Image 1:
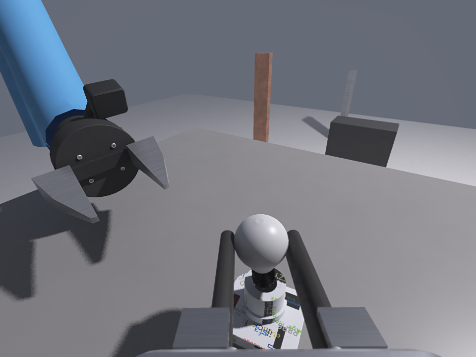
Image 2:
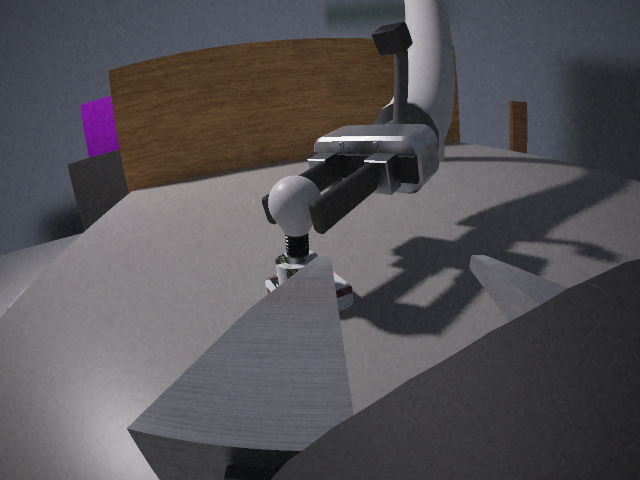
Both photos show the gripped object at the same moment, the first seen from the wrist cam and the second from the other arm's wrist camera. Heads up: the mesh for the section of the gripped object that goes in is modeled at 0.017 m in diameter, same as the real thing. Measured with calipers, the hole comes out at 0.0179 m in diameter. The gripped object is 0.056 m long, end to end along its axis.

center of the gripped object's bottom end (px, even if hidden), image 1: (263, 278)
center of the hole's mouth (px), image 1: (265, 282)
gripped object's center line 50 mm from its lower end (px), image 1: (260, 228)
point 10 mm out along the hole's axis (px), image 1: (265, 273)
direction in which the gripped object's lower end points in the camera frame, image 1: [0.10, 0.86, 0.51]
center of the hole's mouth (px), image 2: (296, 258)
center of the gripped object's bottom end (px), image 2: (297, 253)
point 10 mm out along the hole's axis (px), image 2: (294, 246)
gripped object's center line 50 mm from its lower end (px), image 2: (294, 185)
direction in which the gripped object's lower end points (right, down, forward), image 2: [0.02, 0.91, 0.41]
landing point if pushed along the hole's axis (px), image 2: (298, 258)
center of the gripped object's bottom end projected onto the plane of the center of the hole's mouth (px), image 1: (263, 282)
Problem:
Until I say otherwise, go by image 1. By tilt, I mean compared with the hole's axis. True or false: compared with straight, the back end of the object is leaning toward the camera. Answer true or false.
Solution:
true
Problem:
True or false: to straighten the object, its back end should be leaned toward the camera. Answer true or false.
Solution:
false
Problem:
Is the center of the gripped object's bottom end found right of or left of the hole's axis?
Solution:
left
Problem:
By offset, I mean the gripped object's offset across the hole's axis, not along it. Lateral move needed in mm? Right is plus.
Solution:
1 mm
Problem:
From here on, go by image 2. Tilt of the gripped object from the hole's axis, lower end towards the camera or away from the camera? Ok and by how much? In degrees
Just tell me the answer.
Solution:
away, 3°
